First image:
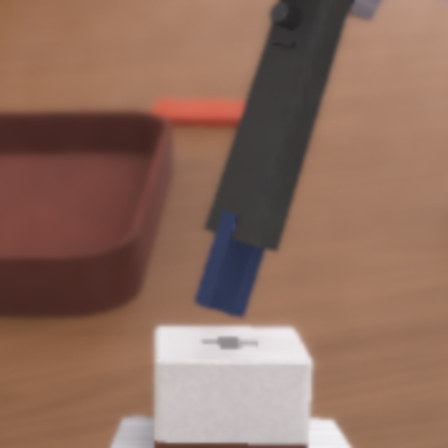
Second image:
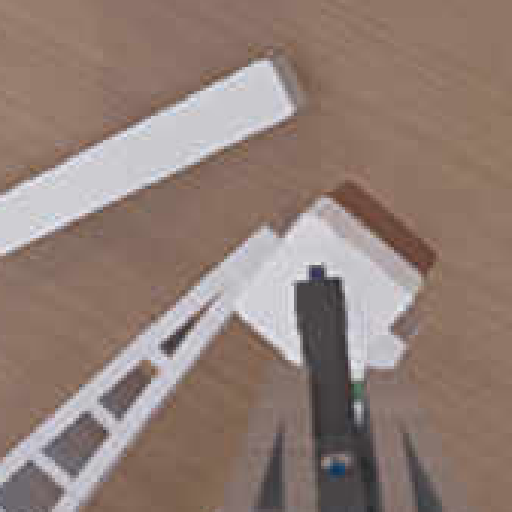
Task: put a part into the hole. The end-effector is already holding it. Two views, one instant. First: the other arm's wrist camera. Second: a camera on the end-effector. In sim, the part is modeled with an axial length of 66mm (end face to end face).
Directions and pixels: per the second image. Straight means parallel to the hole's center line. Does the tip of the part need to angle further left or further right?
Further right
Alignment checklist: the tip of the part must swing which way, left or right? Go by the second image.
right
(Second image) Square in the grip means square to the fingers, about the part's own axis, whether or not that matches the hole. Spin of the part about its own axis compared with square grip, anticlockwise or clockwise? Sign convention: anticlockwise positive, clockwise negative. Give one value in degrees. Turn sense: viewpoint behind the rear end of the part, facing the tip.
+8
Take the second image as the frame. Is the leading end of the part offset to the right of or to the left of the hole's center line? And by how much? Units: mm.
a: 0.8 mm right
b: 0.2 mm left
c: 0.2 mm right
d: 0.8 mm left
a
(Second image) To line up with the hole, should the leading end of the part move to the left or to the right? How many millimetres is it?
left, 0.8 mm
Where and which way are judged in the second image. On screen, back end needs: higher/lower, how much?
Higher, 5°
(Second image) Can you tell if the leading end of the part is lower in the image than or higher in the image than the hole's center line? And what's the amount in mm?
higher, 3.1 mm
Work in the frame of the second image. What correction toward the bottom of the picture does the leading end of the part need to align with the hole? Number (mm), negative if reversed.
+3.1
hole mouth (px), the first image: (229, 342)
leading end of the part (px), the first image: (218, 309)
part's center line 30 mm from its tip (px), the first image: (292, 72)
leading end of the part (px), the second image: (318, 287)
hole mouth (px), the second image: (318, 302)
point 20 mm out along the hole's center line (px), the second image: (278, 346)
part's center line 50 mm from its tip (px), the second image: (337, 470)
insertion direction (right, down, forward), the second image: [0.33, -0.23, 0.91]
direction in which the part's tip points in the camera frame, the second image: [0.06, -0.34, 0.94]
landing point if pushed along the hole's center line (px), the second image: (324, 280)
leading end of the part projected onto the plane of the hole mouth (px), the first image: (218, 336)
